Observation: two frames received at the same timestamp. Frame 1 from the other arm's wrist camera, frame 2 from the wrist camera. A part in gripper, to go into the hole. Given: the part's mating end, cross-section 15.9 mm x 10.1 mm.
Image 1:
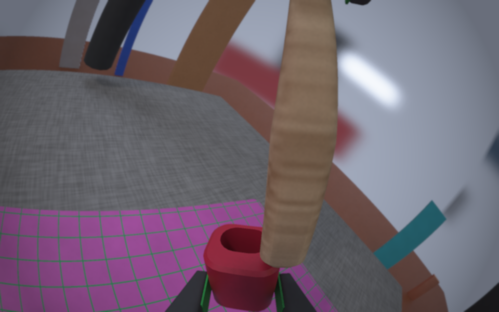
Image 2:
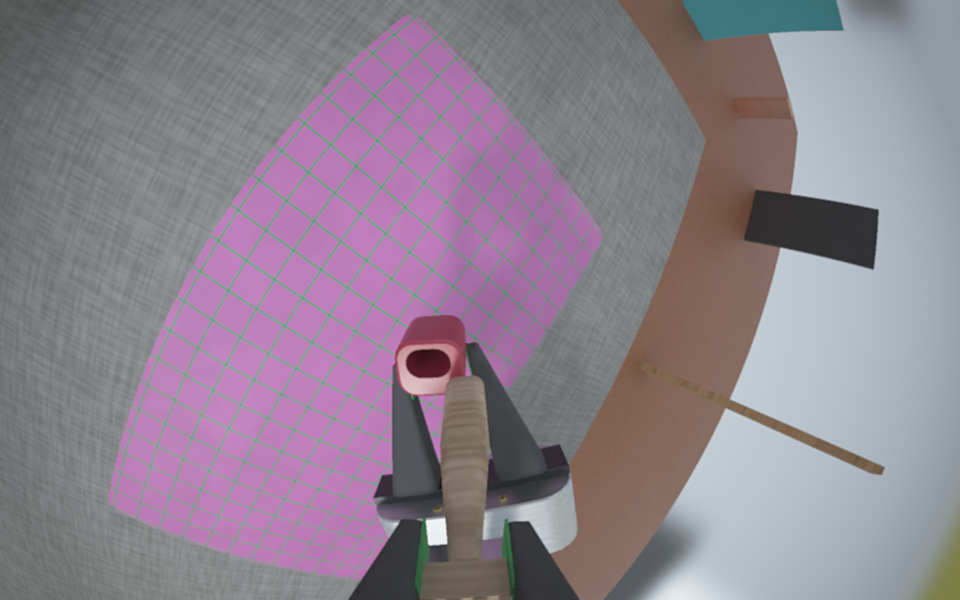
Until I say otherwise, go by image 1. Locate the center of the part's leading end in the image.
(281, 261)
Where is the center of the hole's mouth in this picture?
(244, 239)
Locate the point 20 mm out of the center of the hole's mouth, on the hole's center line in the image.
(244, 199)
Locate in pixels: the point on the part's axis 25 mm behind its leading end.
(292, 207)
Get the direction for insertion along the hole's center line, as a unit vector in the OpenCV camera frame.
[-0.02, 0.93, 0.37]
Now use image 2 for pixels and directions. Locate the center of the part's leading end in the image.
(465, 382)
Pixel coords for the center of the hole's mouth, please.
(428, 363)
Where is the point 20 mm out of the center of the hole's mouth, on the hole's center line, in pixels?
(422, 386)
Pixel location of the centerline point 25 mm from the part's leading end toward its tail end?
(464, 413)
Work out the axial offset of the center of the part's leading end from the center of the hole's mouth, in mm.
0.5 mm
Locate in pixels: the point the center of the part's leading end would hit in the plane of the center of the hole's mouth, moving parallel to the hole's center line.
(465, 382)
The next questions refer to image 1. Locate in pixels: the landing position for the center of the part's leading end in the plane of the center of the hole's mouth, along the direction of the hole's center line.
(281, 262)
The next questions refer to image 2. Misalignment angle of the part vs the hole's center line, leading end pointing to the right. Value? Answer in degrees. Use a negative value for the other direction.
-1
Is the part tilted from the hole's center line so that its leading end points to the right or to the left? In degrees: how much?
left, 1°
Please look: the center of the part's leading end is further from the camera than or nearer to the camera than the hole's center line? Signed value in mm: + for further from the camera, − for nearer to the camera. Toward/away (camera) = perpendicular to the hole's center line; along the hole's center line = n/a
6.0
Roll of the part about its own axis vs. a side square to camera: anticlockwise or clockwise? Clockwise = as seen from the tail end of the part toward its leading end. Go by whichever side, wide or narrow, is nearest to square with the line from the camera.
anticlockwise
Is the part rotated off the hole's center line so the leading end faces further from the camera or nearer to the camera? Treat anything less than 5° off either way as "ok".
ok
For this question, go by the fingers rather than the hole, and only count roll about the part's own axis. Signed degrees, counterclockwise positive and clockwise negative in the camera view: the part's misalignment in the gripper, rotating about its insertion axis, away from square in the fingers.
8°
